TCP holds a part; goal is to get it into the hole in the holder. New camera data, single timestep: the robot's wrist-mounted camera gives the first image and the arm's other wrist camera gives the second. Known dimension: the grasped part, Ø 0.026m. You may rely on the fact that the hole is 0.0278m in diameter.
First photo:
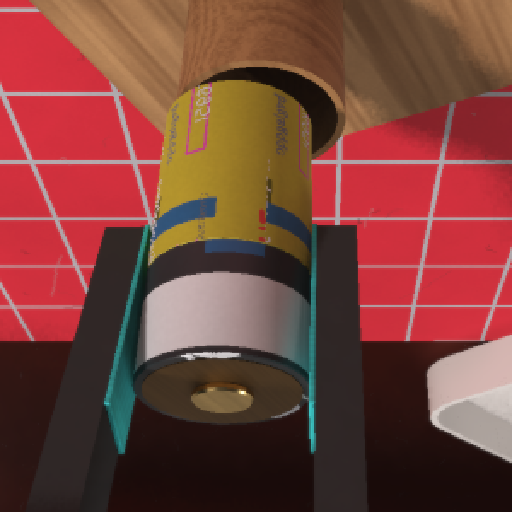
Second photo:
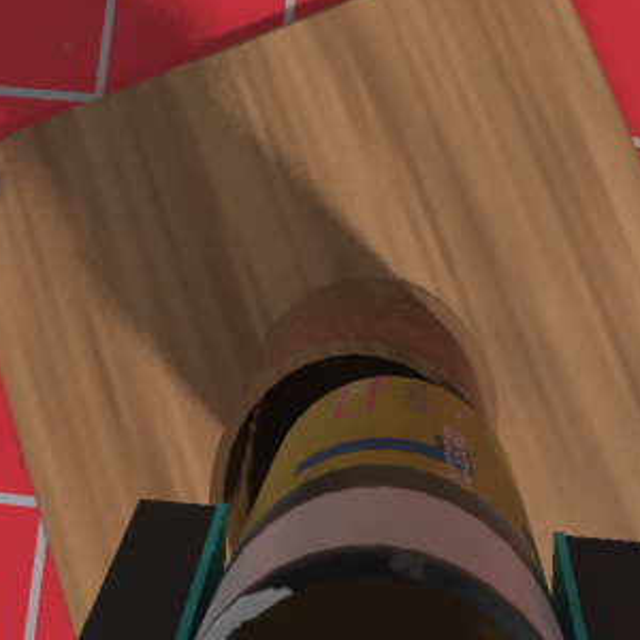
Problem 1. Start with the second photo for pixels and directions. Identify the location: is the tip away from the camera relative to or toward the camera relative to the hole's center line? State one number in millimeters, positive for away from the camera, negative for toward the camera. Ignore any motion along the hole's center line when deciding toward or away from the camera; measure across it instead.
+0.2
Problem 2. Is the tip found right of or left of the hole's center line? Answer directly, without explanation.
right
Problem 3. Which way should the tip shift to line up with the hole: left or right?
left
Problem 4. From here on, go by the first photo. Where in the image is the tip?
(239, 127)
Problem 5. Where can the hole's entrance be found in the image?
(261, 119)
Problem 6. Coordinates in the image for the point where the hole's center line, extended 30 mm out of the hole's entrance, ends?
(254, 262)
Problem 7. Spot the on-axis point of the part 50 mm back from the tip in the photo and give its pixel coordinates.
(222, 393)
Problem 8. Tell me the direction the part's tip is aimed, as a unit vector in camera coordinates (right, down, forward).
[-0.01, -0.80, 0.60]
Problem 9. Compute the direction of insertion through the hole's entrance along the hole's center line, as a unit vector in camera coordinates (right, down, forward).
[-0.01, -0.80, 0.60]
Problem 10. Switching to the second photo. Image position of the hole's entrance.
(356, 499)
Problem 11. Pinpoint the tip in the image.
(392, 514)
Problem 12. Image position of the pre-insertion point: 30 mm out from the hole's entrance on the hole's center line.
(337, 623)
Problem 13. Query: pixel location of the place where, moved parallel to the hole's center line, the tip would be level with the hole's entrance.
(393, 507)
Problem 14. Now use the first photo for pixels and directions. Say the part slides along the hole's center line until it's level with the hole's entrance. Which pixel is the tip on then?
(239, 118)
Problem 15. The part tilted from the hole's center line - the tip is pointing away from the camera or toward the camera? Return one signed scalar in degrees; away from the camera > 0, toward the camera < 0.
0
